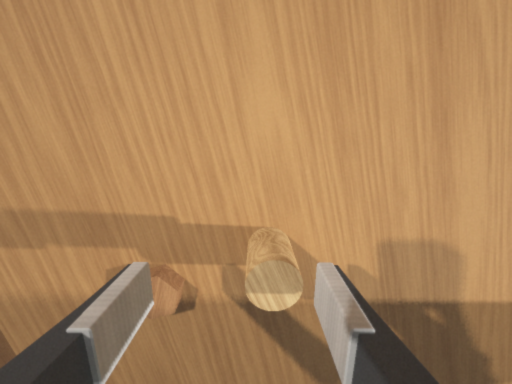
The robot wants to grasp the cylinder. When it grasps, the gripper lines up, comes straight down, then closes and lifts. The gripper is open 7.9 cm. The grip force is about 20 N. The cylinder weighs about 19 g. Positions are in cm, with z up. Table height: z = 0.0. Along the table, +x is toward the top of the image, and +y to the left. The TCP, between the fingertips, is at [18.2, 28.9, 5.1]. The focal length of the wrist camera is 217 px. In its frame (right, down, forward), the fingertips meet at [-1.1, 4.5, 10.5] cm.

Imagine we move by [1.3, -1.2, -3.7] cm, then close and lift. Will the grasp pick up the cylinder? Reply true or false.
false
